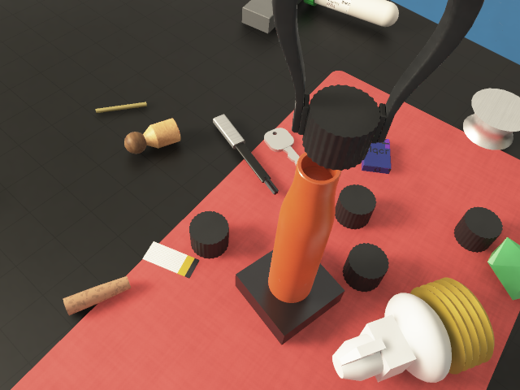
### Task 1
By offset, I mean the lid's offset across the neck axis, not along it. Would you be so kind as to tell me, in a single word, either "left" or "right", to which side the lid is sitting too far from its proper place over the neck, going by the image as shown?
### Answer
right
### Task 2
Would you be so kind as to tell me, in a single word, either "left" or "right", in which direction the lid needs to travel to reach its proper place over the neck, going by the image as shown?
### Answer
left
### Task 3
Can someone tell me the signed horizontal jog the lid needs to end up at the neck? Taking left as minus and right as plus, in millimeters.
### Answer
-4.3 mm
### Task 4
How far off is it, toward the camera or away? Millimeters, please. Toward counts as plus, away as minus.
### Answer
+2.9 mm
